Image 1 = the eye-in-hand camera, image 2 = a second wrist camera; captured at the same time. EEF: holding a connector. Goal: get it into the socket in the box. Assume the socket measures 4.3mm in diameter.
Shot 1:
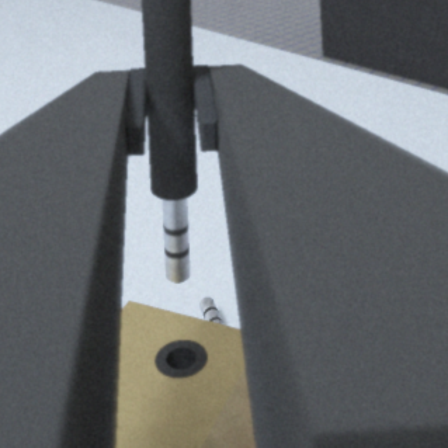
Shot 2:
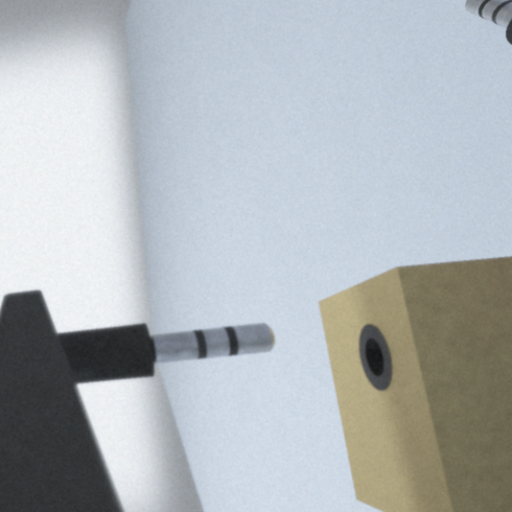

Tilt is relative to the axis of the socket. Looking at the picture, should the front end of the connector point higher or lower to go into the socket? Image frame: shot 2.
lower

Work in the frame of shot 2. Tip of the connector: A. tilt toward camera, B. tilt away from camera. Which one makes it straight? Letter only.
A

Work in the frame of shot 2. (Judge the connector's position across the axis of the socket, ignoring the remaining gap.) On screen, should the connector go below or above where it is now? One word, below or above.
below

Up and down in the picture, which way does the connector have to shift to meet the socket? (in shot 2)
Down

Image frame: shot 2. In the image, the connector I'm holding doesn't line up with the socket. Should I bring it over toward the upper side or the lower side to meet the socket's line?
lower

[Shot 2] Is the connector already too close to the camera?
No

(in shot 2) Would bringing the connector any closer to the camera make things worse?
No

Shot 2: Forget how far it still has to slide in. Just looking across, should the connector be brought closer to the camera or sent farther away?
closer
